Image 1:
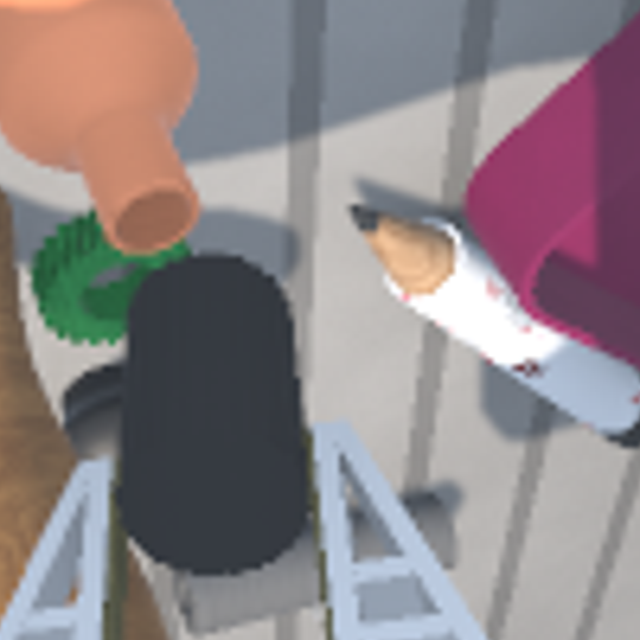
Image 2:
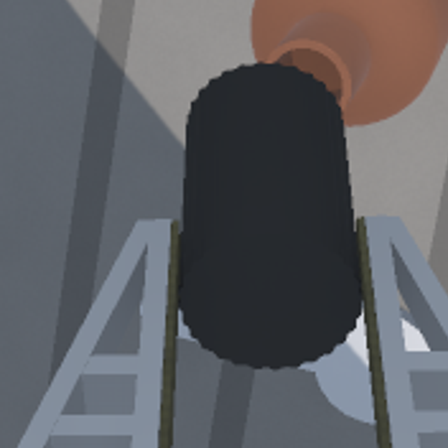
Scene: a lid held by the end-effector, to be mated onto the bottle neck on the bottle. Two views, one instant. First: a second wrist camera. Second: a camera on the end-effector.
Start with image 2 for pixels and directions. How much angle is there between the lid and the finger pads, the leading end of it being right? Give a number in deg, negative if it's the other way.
0
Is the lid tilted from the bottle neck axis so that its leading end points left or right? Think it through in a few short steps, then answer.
Leading end at [264, 126]
20 mm back along its center line: [268, 247]
If it were straight, that would be at [216, 190]
The difference has a component of 48.9 px right
At about 9.54 px/mm, that's 48.9 / 9.54 = 5.1 mm
Its tail end leans asin(5.1 / 20) = 15° that way, so its leading end points left
So: left
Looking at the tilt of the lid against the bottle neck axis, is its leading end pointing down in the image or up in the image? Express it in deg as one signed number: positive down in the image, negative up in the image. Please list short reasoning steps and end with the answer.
Leading end at [264, 126]
20 mm back along its center line: [268, 247]
If it were straight, that would be at [216, 190]
The difference has a component of 56.9 px down in the image
At about 9.25 px/mm, that's 56.9 / 9.25 = 6.2 mm
Its tail end leans asin(6.2 / 20) = 18° that way, so its leading end points up in the image
So: -18
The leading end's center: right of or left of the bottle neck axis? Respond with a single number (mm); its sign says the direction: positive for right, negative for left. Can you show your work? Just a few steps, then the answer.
Leading end at [264, 126], bottle neck at [305, 85]
Gap along the axis ≈ 16.0 mm
Pushed straight on, it lands at [296, 84]
Its miss has a component of 8.8 px left
Scale that way ≈ 7.87 px/mm
Offset = 8.8 / 7.87 = 1.1 mm
So: -1.1
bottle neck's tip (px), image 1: [153, 220]
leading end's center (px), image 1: [208, 321]
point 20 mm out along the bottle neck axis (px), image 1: [211, 354]
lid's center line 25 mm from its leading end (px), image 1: [213, 483]
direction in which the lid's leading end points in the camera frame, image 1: [0.03, -0.47, 0.88]
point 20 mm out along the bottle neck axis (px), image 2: [265, 138]
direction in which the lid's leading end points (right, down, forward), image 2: [0.03, -0.47, 0.88]
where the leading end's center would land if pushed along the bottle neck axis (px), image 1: [162, 216]
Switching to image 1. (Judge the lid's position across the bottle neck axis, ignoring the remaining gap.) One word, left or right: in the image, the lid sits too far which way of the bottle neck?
right
